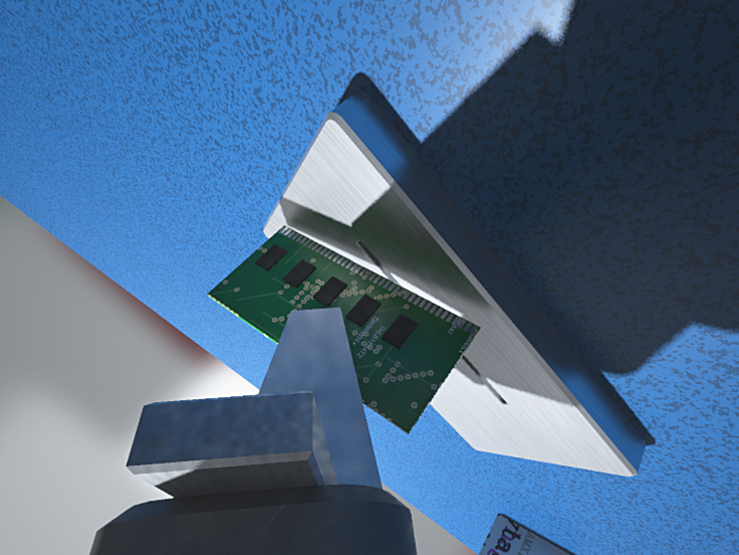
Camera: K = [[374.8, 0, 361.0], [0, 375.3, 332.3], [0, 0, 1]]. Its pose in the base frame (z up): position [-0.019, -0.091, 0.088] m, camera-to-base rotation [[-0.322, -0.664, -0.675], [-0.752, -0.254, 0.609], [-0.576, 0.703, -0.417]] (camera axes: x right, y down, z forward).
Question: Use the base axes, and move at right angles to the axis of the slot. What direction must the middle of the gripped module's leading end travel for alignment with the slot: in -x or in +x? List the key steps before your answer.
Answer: Move right ≈ 31.1 mm, along [-0.64, -0.77, 0.00]
Move away from the camera ≈ 7.3 mm, along [-0.77, 0.64, 0.00]
x: 31.1 × -0.64 + 7.3 × -0.77 = -25.5 mm
So: -x
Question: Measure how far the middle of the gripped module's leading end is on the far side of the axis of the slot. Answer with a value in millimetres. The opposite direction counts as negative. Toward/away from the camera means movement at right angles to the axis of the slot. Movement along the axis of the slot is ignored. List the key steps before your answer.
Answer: Leading end at [371, 271], slot at [437, 328]
Gap along the axis ≈ 2.7 mm
Pushed straight in, it lands at [375, 266]
Its miss has a component of 11.3 px toward the camera
Scale that way ≈ 1.54 px/mm
Offset = 11.3 / 1.54 = 7.3 mm
So: -7.3
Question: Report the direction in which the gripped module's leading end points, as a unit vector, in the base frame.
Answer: [0.03, -0.05, -1.00]
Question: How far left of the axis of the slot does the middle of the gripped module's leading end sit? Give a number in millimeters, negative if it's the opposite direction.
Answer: +31.1
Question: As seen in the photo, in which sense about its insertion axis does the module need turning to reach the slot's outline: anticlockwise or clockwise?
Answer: clockwise
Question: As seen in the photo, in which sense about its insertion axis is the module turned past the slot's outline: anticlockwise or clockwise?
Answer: anticlockwise
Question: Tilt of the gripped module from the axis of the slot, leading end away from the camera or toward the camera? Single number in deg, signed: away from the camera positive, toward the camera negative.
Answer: -3
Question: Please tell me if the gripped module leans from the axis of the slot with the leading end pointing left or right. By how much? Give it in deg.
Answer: 1° right
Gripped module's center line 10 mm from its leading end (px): [353, 290]
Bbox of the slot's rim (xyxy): [358, 243, 506, 402]
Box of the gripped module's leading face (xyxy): [288, 226, 475, 326]
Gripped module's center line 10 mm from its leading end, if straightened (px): [354, 290]
